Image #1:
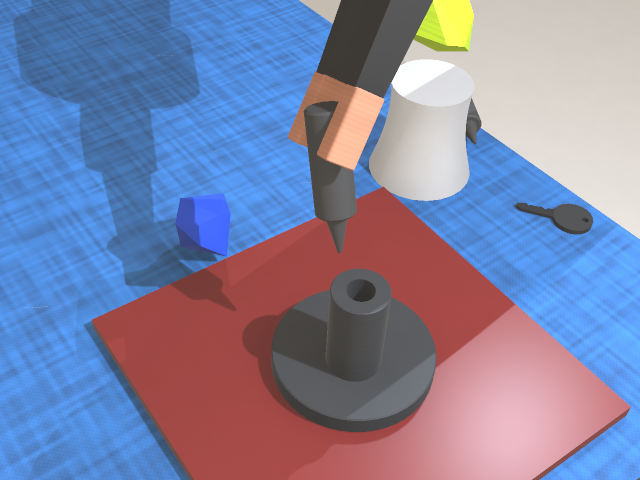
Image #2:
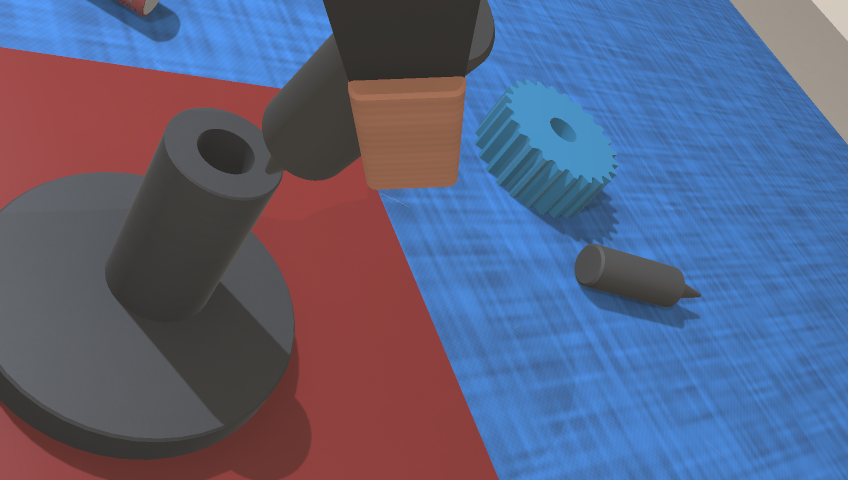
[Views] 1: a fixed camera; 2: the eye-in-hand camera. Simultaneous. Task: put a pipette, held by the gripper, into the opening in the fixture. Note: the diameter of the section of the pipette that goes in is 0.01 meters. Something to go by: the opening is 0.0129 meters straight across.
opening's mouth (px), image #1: [360, 290]
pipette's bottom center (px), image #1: [339, 251]
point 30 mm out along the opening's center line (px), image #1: [366, 240]
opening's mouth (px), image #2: [226, 151]
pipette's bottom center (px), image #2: [269, 170]
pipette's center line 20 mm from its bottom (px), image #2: [311, 131]
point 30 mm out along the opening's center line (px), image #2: [281, 47]
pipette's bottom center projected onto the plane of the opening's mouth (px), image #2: [248, 205]
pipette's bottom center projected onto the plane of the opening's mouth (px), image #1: [338, 270]
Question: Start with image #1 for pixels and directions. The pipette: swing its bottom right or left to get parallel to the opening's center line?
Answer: left
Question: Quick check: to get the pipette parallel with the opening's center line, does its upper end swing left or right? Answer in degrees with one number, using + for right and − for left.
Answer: 9
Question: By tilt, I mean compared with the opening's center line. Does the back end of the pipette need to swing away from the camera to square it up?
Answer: No
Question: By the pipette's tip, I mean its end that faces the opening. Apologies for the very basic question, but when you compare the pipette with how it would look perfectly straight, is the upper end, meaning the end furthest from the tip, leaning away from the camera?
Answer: Yes
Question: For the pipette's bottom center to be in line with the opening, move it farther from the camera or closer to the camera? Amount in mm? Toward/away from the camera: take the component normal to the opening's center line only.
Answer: 11 mm closer
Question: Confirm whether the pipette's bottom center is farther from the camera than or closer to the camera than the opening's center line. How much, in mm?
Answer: 11 mm farther
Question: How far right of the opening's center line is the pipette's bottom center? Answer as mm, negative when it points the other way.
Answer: -11
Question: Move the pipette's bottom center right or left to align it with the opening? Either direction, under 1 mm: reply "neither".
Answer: right
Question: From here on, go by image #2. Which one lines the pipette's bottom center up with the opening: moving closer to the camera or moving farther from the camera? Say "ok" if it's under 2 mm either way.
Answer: farther
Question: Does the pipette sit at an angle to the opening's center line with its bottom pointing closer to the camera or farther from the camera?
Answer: farther
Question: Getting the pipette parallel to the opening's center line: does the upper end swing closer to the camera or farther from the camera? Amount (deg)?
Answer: 20° farther
